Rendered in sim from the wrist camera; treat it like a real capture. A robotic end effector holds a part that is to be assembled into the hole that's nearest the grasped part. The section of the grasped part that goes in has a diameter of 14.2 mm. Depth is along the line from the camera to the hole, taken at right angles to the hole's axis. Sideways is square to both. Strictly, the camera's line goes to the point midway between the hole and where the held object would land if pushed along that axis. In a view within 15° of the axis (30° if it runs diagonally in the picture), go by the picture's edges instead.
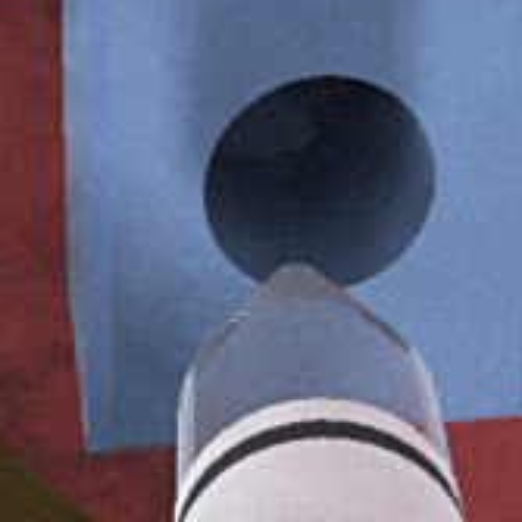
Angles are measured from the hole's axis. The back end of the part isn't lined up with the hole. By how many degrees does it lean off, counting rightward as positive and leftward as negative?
-8°

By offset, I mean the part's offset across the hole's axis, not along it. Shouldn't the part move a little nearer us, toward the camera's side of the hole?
Yes

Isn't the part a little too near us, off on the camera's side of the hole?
No

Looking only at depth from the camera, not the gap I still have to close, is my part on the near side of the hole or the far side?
It's on the far side.

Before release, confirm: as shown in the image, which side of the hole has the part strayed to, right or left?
Left

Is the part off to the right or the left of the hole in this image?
The left
